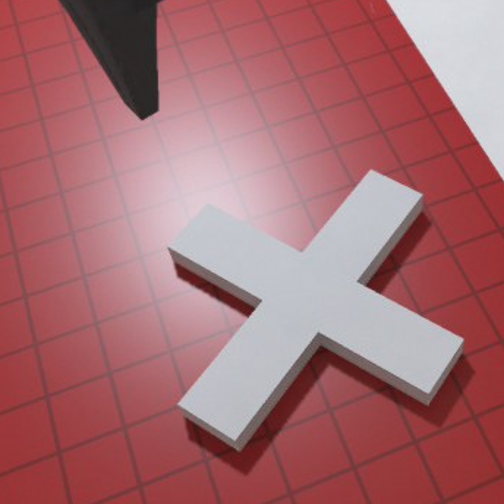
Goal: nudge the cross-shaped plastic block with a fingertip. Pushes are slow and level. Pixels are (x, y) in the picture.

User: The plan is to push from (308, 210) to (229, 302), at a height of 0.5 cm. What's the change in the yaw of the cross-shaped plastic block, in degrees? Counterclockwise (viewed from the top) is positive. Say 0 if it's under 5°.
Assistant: 28
